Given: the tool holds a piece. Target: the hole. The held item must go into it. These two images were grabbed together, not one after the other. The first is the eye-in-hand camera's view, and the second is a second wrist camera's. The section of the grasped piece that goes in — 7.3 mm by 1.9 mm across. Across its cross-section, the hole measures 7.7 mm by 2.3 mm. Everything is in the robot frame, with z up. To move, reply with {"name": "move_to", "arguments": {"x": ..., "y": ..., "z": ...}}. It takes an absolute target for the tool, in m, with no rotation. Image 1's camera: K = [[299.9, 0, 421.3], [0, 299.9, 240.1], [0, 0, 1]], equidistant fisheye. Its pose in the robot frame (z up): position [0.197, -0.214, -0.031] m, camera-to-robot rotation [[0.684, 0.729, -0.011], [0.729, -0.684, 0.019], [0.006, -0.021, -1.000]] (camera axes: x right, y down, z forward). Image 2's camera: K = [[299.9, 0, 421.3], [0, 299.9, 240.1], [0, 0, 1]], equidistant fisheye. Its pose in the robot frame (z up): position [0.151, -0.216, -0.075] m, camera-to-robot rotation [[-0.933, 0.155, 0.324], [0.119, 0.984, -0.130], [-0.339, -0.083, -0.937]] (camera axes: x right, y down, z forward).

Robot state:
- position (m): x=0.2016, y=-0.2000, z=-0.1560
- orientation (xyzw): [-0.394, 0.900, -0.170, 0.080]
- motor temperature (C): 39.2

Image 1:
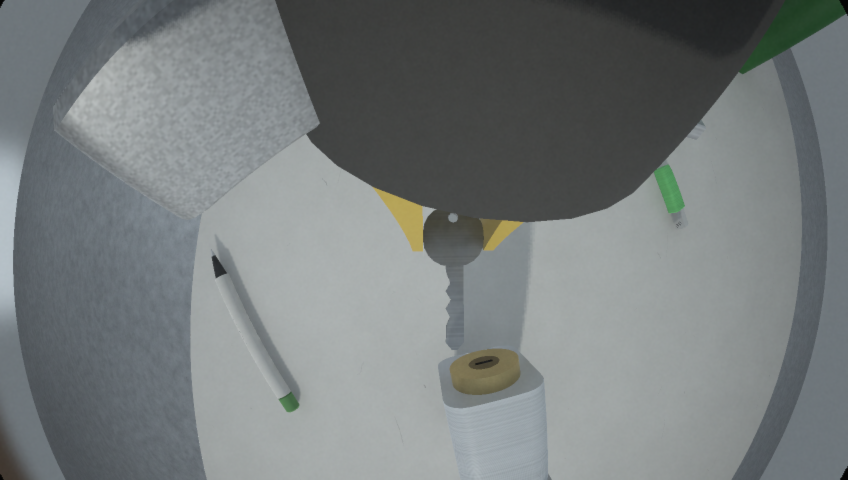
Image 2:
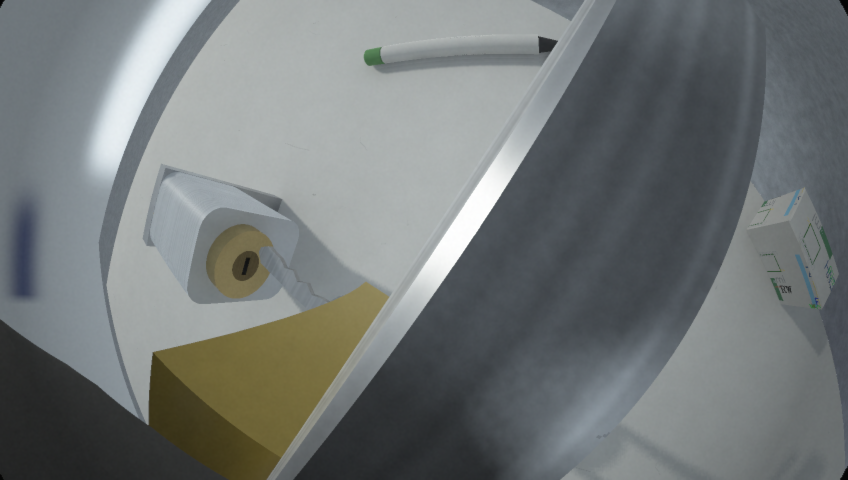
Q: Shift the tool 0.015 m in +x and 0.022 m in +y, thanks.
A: {"name": "move_to", "arguments": {"x": 0.2166, "y": -0.1780, "z": -0.1560}}

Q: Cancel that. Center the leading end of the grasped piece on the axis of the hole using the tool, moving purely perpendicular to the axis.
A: {"name": "move_to", "arguments": {"x": 0.2076, "y": -0.1903, "z": -0.1591}}
